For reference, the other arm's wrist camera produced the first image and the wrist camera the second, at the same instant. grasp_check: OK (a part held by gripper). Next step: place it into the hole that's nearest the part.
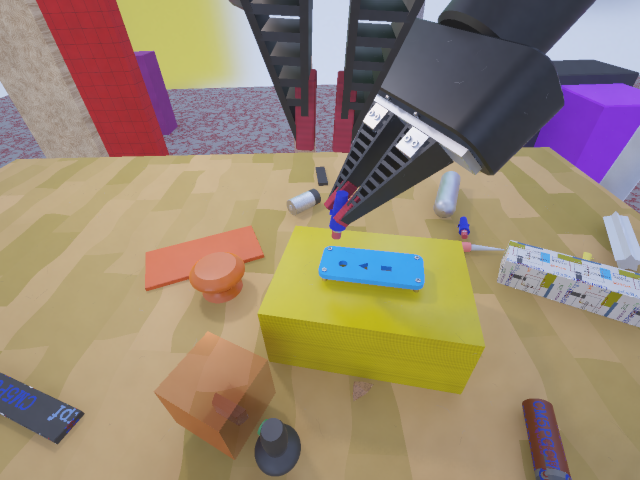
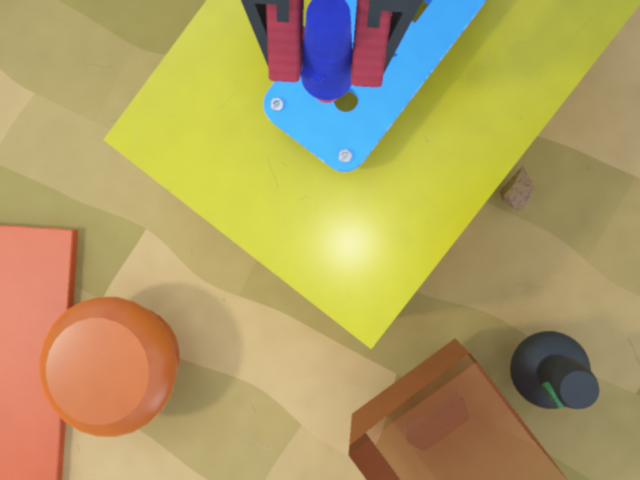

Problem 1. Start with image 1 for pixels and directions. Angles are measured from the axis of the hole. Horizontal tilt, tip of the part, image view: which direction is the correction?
Right
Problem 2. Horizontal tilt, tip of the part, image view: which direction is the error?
Left
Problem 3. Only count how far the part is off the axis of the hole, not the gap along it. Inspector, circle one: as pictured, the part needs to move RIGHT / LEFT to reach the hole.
Right
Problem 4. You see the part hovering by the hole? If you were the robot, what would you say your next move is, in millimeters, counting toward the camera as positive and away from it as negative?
+1 mm
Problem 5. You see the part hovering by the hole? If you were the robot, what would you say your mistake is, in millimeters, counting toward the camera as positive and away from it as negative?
-1 mm
